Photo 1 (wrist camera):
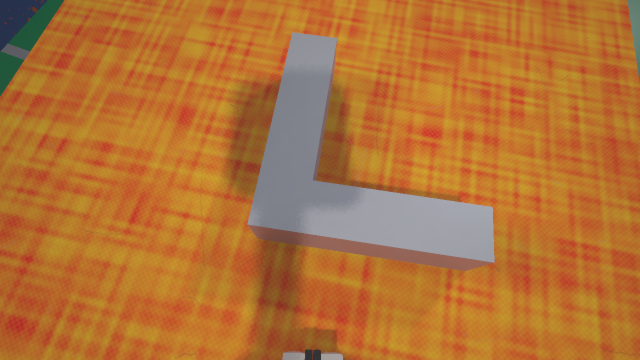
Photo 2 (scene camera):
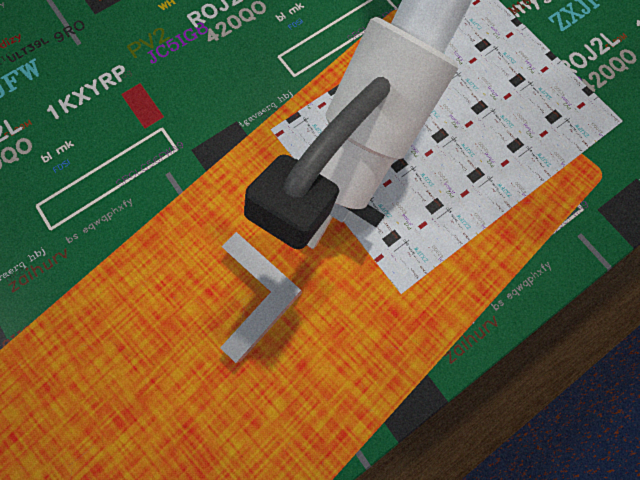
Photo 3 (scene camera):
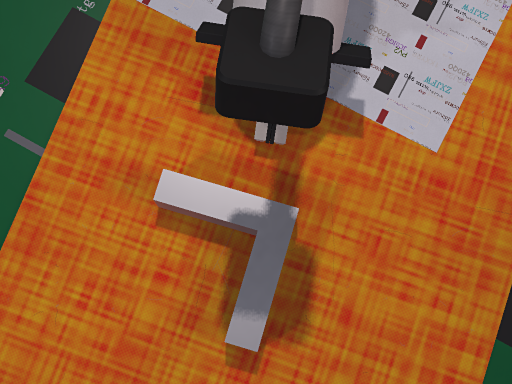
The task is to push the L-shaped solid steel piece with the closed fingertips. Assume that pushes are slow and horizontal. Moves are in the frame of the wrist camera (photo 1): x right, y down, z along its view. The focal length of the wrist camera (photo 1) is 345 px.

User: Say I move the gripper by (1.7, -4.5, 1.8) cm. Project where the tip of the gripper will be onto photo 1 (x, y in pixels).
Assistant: (358, 211)

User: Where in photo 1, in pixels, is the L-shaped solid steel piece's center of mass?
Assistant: (336, 172)

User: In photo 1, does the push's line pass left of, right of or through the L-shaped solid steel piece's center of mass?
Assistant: Right of it

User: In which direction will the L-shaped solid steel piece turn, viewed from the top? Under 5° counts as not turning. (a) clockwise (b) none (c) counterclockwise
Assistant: c
